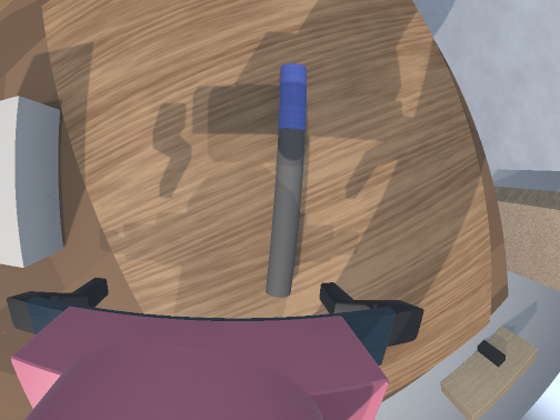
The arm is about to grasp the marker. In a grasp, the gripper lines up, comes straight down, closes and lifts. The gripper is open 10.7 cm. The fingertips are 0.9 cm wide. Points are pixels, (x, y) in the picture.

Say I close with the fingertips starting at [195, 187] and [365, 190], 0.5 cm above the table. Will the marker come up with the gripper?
Yes.
